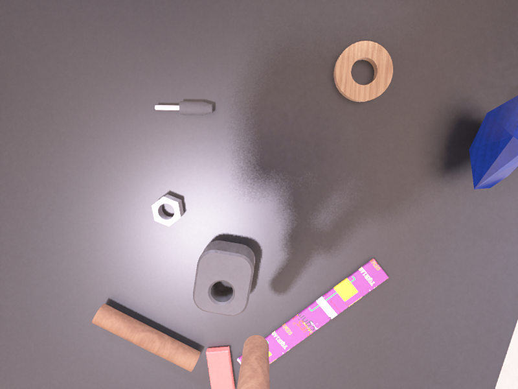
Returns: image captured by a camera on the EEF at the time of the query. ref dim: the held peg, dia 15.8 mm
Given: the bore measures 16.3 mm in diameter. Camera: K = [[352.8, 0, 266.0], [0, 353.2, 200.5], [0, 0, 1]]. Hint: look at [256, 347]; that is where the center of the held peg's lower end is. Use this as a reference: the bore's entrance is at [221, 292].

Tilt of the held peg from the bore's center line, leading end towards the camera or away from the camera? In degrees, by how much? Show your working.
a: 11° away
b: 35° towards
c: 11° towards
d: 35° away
Leading end at [256, 347]
30 mm back along its center line: [254, 371]
If it were straight, that would be at [253, 381]
The difference has a component of 9.4 px towards the camera
At about 1.67 px/mm, that's 9.4 / 1.67 = 5.6 mm
Its rear end leans asin(5.6 / 30) = 11° that way, so its leading end points away from the camera
Final answer: a
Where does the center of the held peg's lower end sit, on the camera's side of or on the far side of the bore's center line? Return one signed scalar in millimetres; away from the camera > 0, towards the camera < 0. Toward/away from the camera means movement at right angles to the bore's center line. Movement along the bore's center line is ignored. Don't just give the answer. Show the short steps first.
Leading end at [256, 347], bore at [221, 292]
Gap along the axis ≈ 37.6 mm
Pushed straight in, it lands at [258, 316]
Its miss has a component of 16.7 px away from the camera
Scale that way ≈ 1.29 px/mm
Offset = 16.7 / 1.29 = 12.9 mm
Final answer: 12.9
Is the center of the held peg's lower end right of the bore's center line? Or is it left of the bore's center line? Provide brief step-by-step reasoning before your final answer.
Leading end at [256, 347], bore at [221, 292]
Gap along the axis ≈ 37.6 mm
Pushed straight in, it lands at [258, 316]
Its miss has a component of 40.9 px right
Scale that way ≈ 1.39 px/mm
Offset = 40.9 / 1.39 = 29.4 mm
Final answer: right
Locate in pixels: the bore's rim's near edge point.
[223, 282]
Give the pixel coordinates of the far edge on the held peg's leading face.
[253, 360]
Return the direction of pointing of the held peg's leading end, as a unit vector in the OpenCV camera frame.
[0.00, 0.00, 1.00]
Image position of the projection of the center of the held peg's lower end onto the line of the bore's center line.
[212, 320]
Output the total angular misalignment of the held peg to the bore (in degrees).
11
